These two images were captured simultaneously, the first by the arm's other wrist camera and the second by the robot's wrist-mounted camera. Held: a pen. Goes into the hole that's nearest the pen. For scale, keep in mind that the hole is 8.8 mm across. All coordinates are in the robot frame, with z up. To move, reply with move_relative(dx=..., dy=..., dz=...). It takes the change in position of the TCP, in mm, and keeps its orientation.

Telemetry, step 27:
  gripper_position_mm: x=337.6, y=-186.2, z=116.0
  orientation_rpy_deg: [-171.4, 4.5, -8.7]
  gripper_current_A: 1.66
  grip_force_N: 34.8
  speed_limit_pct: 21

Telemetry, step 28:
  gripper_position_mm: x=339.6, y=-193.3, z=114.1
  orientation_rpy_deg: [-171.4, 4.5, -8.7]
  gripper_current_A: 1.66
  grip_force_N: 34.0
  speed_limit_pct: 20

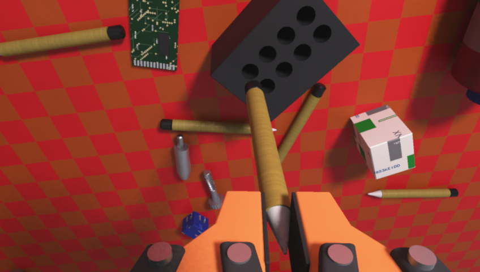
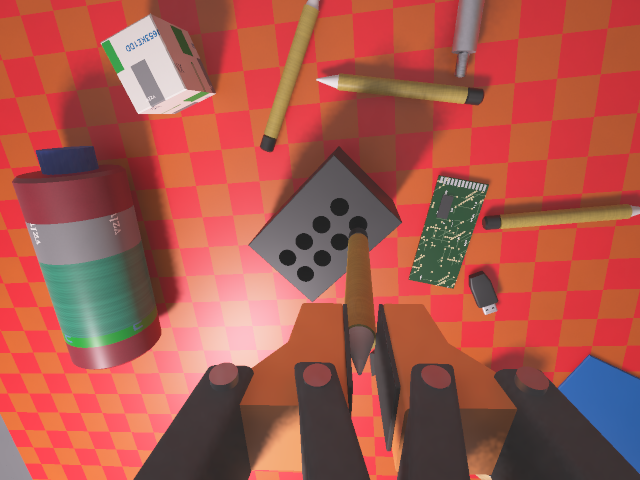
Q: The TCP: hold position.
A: move_relative(dx=0.0, dy=0.0, dz=0.0)

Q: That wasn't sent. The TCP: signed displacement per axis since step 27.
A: x=2.0, y=-7.1, z=-1.9
